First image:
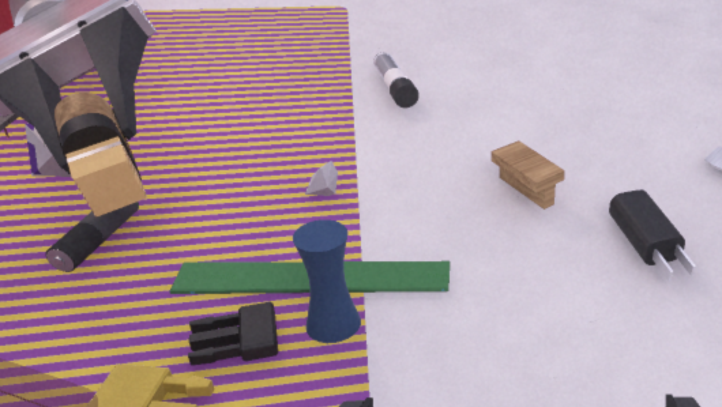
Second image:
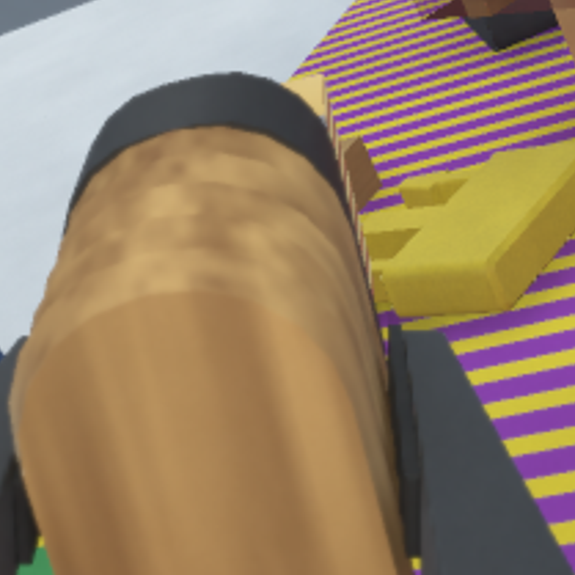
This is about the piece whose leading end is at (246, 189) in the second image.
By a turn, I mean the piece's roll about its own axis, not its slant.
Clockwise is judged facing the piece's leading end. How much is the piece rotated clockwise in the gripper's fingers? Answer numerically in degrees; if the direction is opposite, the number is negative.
13
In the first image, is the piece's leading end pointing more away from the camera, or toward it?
Toward
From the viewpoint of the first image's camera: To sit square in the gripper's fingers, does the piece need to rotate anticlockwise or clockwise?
Anticlockwise
